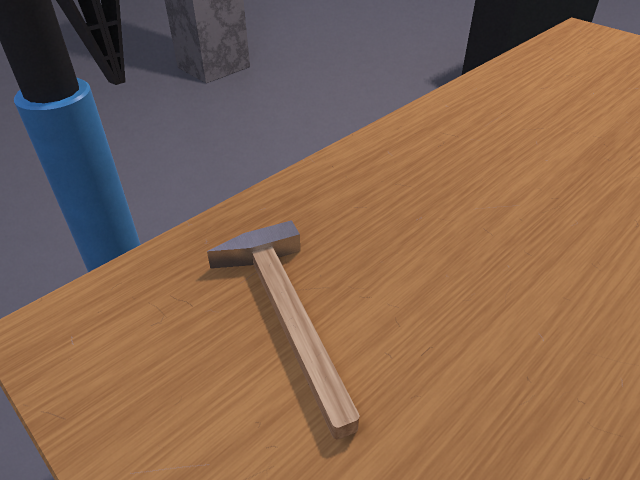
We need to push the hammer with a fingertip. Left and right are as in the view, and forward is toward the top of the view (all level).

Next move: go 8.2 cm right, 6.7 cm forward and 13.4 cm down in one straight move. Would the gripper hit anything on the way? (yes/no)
no
